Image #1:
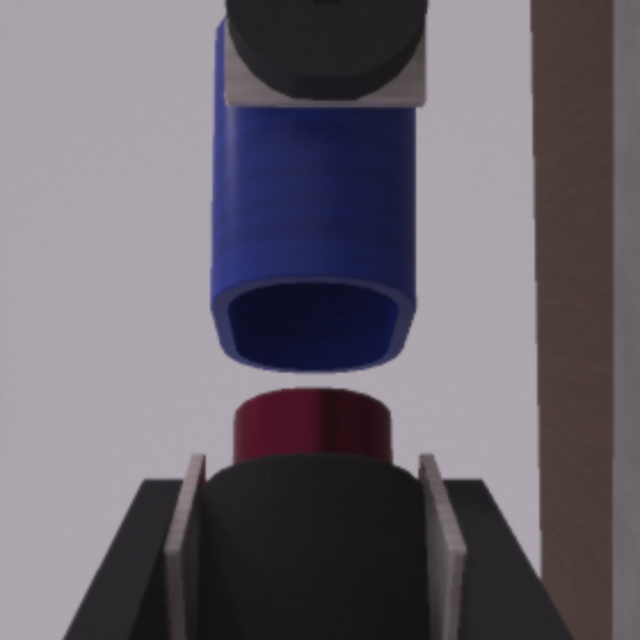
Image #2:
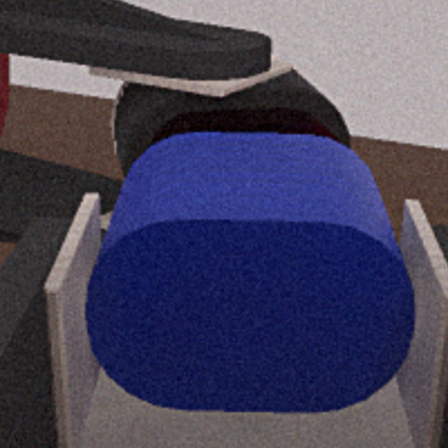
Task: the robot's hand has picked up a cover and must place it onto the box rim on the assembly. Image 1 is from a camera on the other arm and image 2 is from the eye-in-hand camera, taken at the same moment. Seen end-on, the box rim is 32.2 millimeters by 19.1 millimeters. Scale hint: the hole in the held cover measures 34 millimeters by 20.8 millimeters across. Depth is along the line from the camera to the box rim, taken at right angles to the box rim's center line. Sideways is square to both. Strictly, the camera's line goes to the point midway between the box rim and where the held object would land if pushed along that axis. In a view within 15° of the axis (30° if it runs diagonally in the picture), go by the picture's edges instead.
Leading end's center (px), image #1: (312, 332)
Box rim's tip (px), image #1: (311, 445)
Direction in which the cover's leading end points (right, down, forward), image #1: [-0.01, 1.00, -0.10]
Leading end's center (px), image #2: (249, 215)

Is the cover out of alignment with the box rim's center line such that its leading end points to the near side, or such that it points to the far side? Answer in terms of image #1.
Far side

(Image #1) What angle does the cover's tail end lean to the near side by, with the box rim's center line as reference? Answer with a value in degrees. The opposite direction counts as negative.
+12
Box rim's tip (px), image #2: (251, 181)
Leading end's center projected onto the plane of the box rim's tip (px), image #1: (313, 434)
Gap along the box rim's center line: 14.4 mm

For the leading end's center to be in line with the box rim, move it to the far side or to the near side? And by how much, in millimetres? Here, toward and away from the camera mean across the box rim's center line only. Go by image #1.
3.4 mm to the far side
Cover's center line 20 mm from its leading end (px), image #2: (249, 271)
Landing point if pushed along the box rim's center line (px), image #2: (231, 183)
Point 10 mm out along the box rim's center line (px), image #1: (311, 375)
